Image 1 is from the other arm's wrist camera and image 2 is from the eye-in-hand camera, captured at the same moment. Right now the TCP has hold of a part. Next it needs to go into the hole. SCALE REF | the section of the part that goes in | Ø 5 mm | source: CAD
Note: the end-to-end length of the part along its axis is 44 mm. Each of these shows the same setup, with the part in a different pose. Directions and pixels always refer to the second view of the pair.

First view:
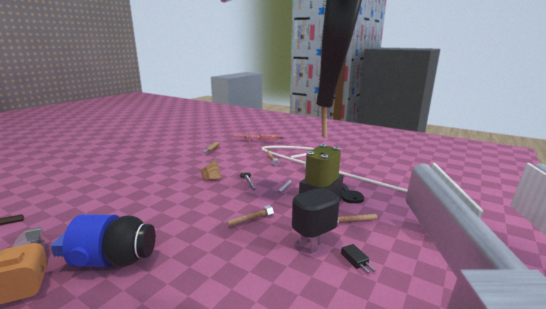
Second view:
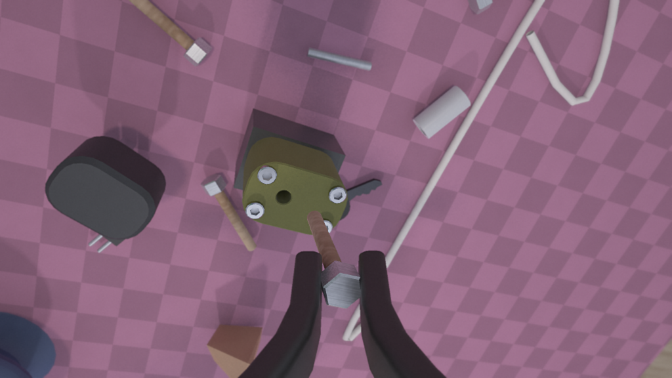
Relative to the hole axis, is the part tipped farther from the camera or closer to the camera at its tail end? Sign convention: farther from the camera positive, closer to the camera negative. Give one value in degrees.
-5

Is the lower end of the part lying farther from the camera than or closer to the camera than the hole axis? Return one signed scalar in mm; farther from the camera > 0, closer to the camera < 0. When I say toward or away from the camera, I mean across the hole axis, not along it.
2.8

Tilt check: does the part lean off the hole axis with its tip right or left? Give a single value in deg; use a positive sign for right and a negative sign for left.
-2

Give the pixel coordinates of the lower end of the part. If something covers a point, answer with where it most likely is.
[313, 216]

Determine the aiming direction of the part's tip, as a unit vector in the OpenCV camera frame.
[-0.22, -0.34, 0.91]

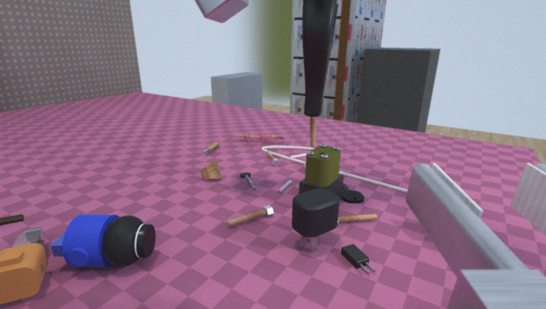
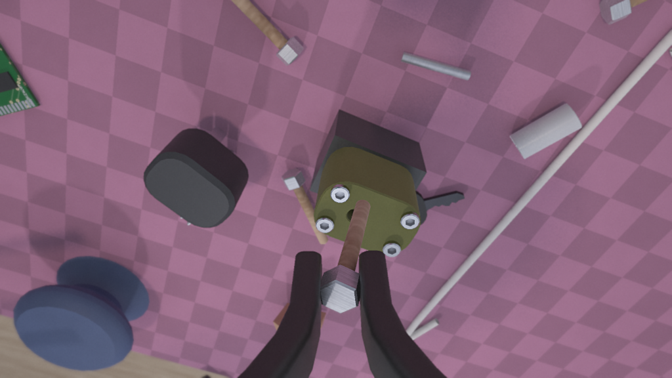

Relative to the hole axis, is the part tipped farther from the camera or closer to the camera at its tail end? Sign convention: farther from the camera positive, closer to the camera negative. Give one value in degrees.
-3

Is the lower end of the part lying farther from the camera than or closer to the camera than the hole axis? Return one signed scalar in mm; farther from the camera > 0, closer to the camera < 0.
-8.5

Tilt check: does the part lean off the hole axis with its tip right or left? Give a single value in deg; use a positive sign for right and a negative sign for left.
7

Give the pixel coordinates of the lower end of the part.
[363, 205]

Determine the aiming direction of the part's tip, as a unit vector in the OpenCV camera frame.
[0.19, -0.47, 0.86]

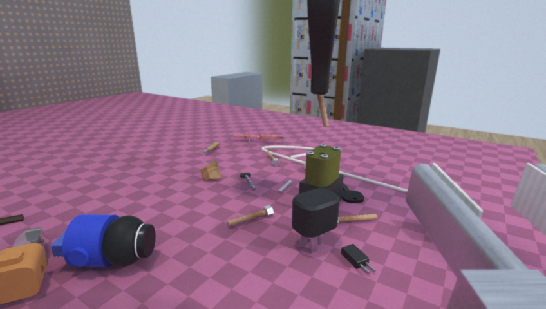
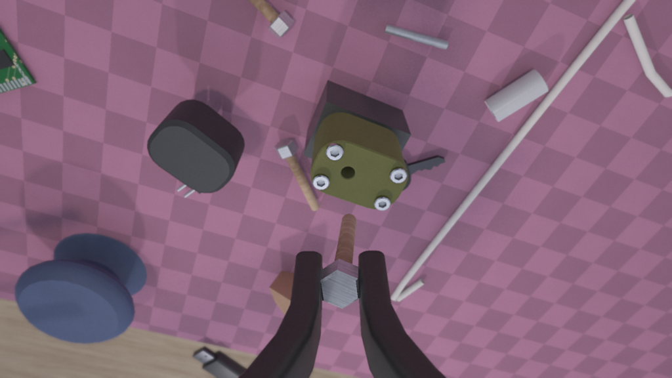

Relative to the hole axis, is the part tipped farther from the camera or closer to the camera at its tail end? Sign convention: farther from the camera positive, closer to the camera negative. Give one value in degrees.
-15

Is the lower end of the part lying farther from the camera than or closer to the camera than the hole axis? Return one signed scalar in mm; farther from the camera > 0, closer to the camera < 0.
2.9

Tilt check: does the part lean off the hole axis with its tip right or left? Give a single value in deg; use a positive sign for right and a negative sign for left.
4

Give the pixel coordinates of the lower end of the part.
[349, 219]

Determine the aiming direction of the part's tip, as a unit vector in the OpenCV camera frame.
[0.08, -0.31, 0.95]

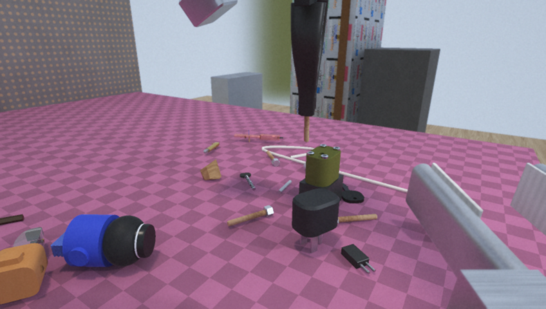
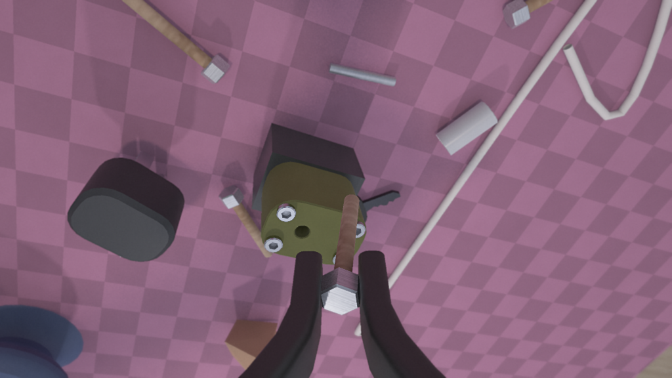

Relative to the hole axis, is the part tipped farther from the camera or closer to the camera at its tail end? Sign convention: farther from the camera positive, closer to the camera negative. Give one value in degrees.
-2

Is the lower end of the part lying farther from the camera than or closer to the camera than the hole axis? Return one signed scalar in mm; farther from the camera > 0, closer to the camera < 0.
-13.6

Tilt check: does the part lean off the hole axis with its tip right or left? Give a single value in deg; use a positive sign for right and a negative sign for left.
14

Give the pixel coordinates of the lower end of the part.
[351, 199]

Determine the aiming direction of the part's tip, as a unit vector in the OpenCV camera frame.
[0.09, -0.53, 0.84]
